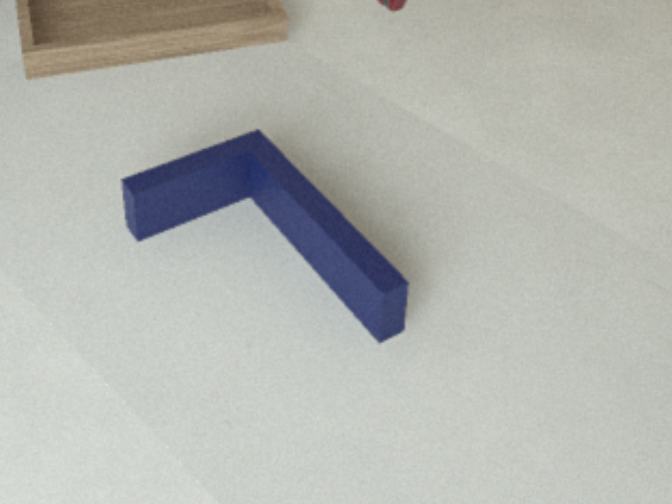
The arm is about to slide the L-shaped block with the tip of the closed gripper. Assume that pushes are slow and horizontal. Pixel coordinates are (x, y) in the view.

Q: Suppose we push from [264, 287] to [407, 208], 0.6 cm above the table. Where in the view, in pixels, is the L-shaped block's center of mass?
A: [270, 213]

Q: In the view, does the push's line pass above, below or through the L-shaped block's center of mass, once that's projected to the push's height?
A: Below it

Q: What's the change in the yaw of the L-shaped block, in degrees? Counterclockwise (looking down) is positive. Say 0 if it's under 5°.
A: 41
